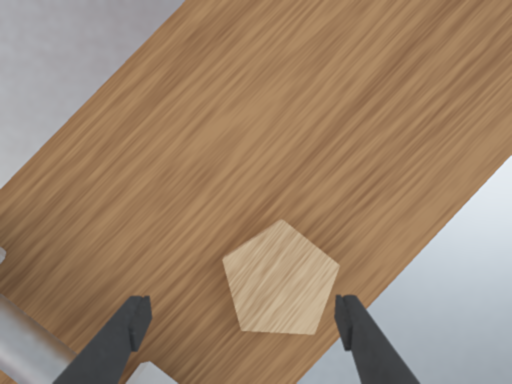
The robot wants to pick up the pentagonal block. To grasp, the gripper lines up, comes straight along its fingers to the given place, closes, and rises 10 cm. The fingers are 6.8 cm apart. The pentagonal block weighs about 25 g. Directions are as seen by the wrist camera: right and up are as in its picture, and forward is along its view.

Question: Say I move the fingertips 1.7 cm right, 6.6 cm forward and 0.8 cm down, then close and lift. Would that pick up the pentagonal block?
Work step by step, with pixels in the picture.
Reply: Open fingertips: [216, 282] and [338, 281]
Their height above the table: 0.9 cm
Way in: clear.
The fingers overlap it by 0.9 cm from their tips.
Width at the pads: 5.8 cm
Once gripped, the pads press on it about 20° from head-on.
Weight: about 25 g
Center of mass: [279, 278]
The pads can hold that.
Answer: Yes.

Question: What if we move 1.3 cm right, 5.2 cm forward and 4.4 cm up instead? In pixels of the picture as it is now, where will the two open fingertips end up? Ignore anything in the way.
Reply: [206, 188] and [338, 187]

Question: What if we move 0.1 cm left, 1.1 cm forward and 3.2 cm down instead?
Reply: [157, 377] and [325, 376]

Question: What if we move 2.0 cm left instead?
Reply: [97, 306] and [280, 305]

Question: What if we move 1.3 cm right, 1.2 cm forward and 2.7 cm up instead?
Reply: [191, 230] and [359, 229]

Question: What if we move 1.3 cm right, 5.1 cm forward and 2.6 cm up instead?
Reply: [205, 225] and [337, 224]

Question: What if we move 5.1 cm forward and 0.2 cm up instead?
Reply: [180, 271] and [312, 270]

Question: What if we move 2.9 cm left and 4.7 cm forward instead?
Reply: [122, 276] and [256, 275]
